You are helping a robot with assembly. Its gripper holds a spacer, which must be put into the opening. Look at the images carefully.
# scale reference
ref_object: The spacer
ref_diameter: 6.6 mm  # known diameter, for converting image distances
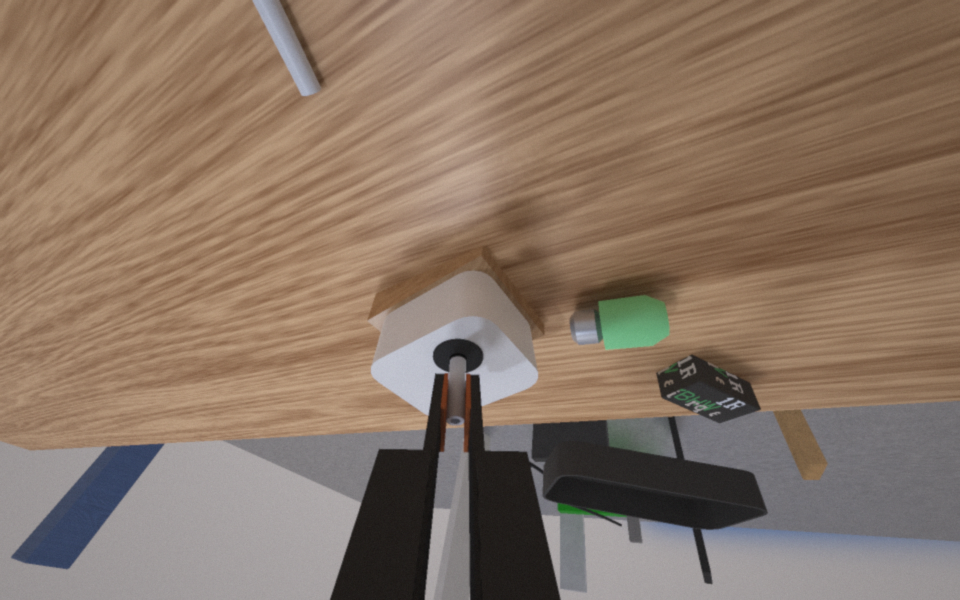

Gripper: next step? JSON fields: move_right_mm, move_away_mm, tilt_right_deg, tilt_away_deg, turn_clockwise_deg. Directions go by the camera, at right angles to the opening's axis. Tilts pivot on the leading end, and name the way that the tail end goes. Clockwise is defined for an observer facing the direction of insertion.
{"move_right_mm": 0.0, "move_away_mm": -0.2, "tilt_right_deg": 0, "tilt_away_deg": 0, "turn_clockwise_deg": 0}
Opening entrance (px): [458, 358]
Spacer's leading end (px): [457, 361]
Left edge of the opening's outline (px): [449, 358]
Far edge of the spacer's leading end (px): [457, 366]
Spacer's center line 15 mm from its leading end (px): [456, 392]
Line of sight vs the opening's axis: 50°
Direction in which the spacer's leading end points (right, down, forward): [-0.02, -0.66, 0.75]
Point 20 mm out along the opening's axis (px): [456, 400]
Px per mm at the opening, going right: 2.4
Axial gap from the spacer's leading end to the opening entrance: 1 mm
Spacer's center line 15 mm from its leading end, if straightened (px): [456, 392]
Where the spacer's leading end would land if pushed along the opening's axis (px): [458, 359]
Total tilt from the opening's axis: 0°
